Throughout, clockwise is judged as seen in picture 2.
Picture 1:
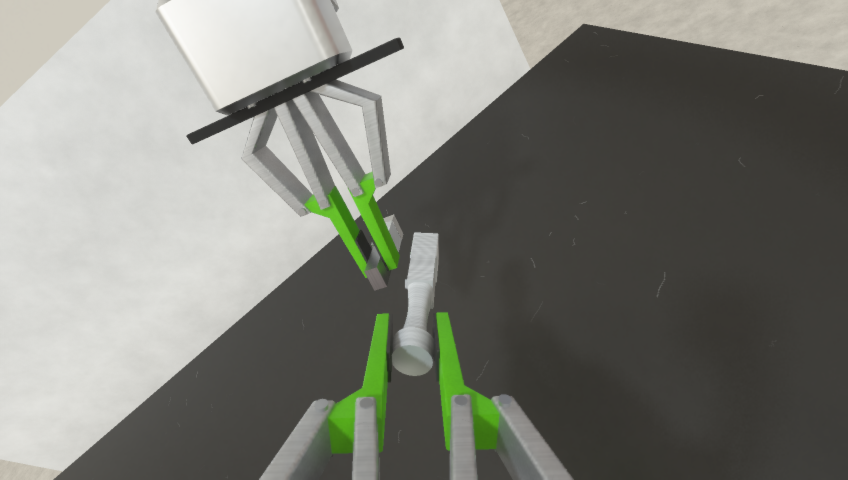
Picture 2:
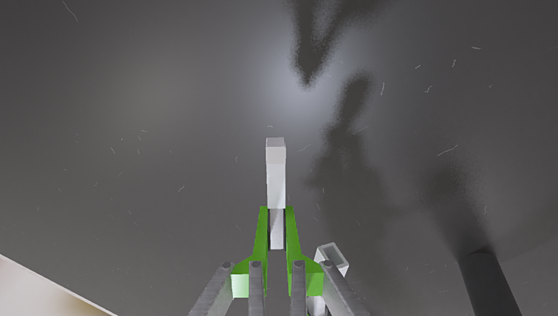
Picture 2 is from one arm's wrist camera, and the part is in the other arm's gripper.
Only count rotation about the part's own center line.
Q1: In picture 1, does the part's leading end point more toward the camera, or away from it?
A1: away
